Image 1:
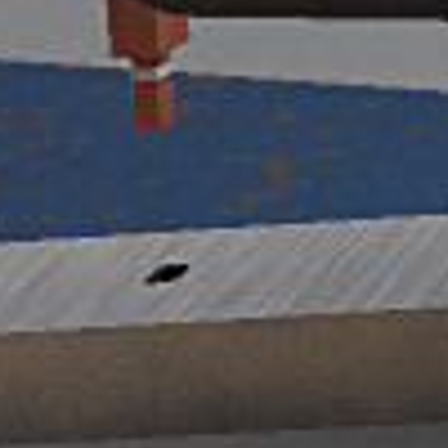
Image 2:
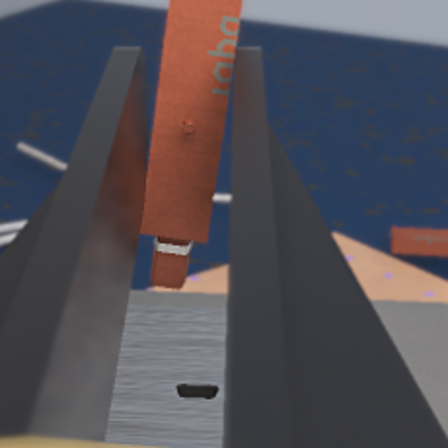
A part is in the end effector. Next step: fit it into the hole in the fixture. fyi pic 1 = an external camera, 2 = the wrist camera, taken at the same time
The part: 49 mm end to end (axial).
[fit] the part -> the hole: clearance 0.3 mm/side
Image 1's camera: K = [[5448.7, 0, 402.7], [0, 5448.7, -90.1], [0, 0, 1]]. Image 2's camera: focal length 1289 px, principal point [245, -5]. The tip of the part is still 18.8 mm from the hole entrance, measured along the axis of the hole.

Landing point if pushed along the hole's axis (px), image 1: [185, 286]
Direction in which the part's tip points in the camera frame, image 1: [0.06, 0.98, 0.16]
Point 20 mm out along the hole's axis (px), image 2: [201, 266]
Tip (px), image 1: [156, 125]
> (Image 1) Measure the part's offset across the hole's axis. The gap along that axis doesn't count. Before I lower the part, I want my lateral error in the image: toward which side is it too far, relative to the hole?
The right.
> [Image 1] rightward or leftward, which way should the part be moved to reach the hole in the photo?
leftward
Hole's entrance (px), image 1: [167, 274]
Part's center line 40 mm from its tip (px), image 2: [203, 20]
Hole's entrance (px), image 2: [197, 391]
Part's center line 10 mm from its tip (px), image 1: [149, 36]
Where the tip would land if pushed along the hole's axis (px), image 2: [163, 403]
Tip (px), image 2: [167, 283]
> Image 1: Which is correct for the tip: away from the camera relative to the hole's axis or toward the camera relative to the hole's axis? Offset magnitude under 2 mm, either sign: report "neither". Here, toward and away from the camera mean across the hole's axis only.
Toward
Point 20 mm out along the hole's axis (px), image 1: [136, 104]
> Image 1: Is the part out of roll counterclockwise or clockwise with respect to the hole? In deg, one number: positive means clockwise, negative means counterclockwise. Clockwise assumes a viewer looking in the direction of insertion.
1
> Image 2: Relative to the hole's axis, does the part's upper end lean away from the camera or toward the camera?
Toward
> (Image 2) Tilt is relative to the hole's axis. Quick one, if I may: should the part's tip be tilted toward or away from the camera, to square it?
Toward
